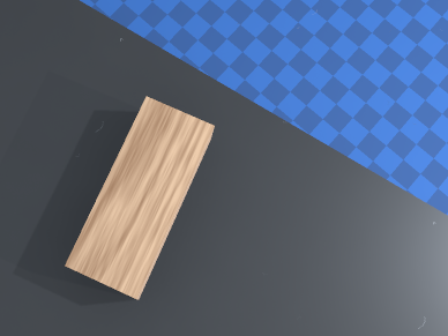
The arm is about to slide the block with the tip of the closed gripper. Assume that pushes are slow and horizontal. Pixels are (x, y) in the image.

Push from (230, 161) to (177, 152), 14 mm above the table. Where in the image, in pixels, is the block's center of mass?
(142, 198)

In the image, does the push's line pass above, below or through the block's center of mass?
Above it

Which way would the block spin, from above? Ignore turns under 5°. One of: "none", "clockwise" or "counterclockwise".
counterclockwise
